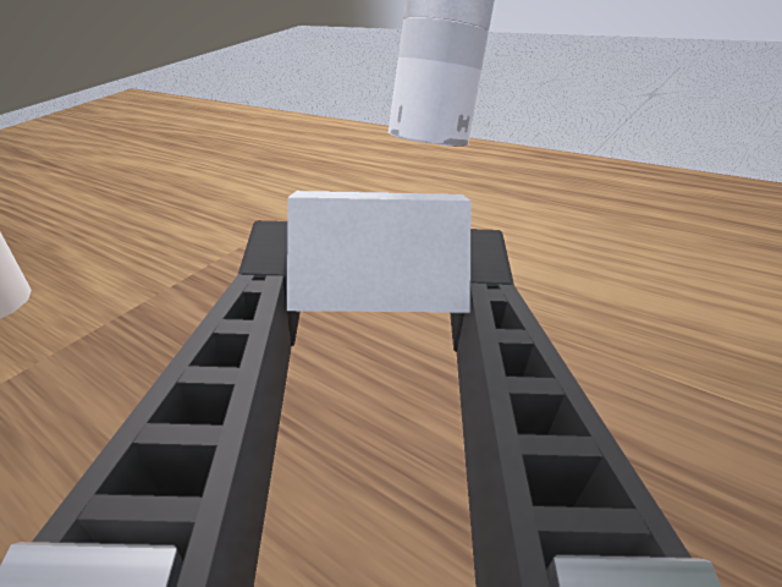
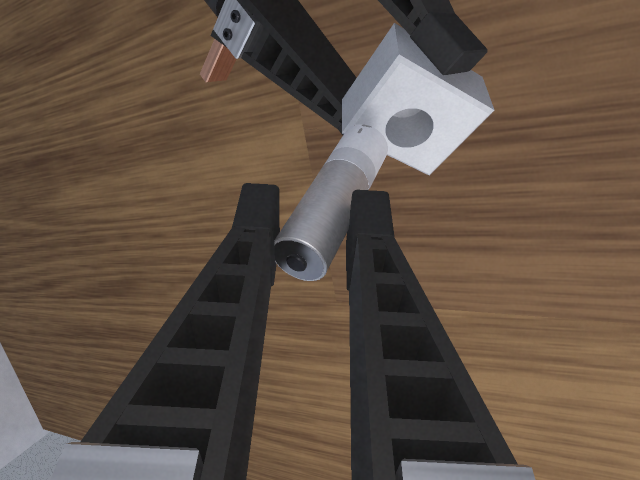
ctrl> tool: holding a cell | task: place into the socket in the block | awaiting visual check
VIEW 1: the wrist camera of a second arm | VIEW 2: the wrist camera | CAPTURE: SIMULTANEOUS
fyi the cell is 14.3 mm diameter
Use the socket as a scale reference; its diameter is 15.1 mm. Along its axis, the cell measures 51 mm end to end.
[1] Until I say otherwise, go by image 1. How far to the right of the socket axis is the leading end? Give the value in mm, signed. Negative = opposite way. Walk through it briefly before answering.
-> Leading end at [427, 140], socket at [389, 207]
Gap along the axis ≈ 9.9 mm
Pushed straight in, it lands at [427, 196]
Its miss has a component of 37.4 px to the right
Scale that way ≈ 5.31 px/mm
Offset = 37.4 / 5.31 = 7.0 mm
So: 7.0
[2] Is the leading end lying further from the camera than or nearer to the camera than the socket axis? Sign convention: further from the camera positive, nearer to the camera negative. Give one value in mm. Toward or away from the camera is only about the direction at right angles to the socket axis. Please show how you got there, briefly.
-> Image 1: leading end at [427, 140], socket at [389, 207]
Image 2: leading end at [365, 144], socket at [409, 128]
Let g be the gap along the axis, d the offset away from image 1's camera, and s the offset to the right in image 1
s ≈ 7.0 mm
In image 1 it looks 11.7 mm out along the axis: 0.99 g - 0.15 d = 11.7
In image 2 it looks 2.2 mm out along the axis: 0.6 g + 0.6 d + 0.52 s = 2.2
Solving: g = 9.9 mm, d = -12.3 mm
So: -12.3
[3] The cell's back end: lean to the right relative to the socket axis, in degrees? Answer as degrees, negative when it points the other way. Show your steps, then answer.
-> Leading end at [427, 140]
20 mm back along its center line: [447, 17]
If it were straight, that would be at [429, 27]
The difference has a component of 16.4 px to the right
At about 5.85 px/mm, that's 16.4 / 5.85 = 2.8 mm
Its back end leans asin(2.8 / 20) = 8° that way, so its leading end points to the left
So: 8
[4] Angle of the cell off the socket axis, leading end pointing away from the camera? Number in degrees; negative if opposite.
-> 19
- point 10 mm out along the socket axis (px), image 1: [390, 157]
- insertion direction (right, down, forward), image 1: [-0.01, 1.00, 0.00]
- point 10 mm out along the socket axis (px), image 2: [412, 148]
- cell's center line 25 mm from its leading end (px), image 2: [335, 195]
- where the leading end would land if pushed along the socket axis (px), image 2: [364, 125]
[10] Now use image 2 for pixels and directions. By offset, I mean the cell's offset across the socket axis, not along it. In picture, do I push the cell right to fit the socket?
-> Yes
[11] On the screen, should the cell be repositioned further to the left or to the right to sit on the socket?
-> It should be repositioned further to the right.
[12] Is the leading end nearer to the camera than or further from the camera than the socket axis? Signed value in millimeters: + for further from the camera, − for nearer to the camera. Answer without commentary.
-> -3.7
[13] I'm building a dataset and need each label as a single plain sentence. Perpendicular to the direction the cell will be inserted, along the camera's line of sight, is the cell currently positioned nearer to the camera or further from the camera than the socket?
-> It is positioned nearer to the camera.
